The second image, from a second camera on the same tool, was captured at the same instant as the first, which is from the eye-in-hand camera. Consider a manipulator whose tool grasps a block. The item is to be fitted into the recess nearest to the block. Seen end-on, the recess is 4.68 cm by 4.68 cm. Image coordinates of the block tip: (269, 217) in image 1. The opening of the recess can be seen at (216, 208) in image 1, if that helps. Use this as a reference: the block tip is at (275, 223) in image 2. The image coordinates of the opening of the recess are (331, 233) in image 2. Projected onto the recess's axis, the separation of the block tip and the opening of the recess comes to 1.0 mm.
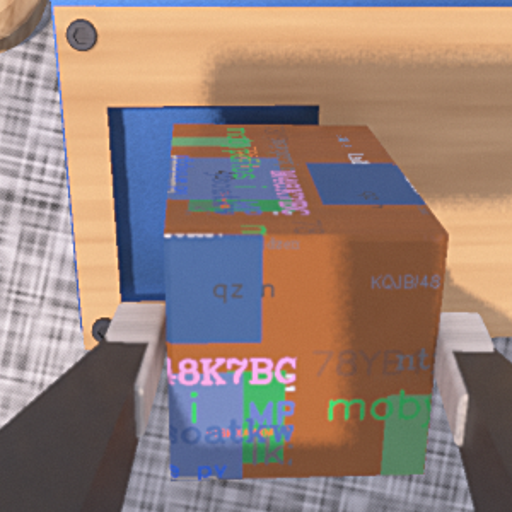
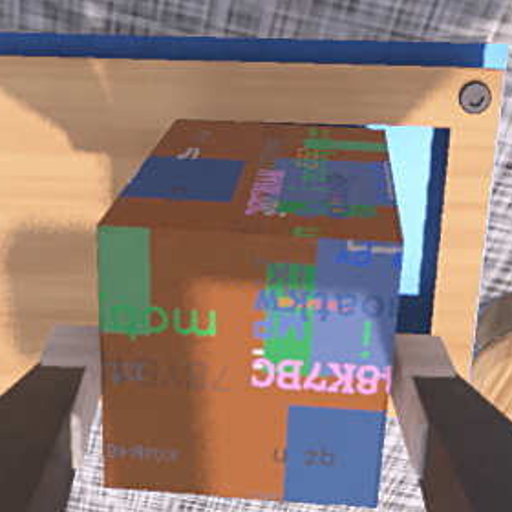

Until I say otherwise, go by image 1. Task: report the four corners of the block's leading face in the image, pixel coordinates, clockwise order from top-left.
(177, 126), (362, 128), (352, 299), (180, 300)
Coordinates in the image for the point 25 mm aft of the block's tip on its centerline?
(277, 253)
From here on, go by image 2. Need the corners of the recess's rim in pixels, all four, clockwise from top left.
(224, 120), (451, 127), (430, 337), (223, 328)
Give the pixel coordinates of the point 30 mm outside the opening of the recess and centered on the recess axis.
(329, 280)
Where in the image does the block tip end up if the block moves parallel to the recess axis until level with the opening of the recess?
(275, 222)
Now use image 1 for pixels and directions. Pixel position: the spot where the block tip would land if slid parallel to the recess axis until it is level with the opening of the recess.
(268, 215)
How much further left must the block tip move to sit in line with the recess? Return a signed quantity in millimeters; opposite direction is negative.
+11.7
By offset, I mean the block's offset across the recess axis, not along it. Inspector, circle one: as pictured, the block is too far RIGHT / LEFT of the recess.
Right
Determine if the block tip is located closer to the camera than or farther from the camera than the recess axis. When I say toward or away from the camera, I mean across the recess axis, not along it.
farther
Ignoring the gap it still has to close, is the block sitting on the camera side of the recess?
No
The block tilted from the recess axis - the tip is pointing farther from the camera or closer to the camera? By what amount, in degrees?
0°
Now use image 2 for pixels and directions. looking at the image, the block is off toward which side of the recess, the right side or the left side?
the left side
